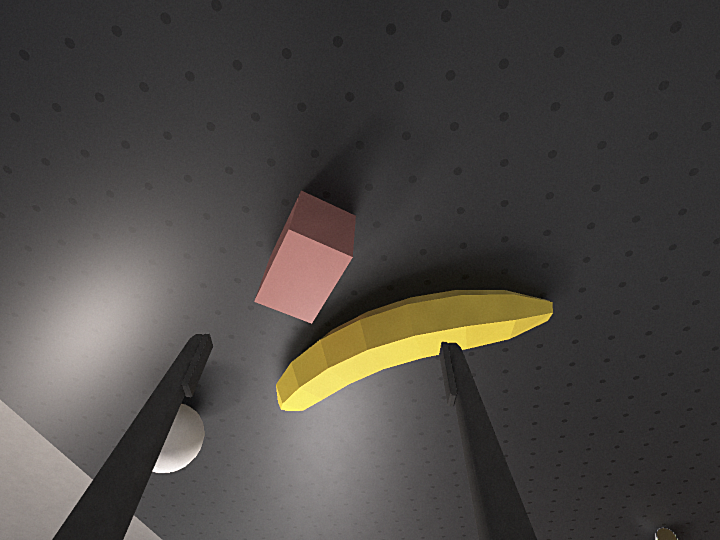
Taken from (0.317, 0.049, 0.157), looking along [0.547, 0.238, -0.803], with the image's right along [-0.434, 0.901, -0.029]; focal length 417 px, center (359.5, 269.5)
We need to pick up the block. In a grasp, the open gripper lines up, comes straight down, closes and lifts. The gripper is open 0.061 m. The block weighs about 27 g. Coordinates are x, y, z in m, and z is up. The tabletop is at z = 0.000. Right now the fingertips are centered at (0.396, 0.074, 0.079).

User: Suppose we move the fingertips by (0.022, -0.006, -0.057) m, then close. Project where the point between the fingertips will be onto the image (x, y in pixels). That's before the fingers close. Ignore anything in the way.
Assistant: (303, 267)

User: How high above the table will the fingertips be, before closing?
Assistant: 0.023 m

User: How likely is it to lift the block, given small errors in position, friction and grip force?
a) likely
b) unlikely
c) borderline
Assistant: a

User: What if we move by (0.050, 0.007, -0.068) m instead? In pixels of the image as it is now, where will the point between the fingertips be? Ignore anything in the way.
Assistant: (311, 305)

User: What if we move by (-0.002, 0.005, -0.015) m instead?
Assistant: (348, 306)
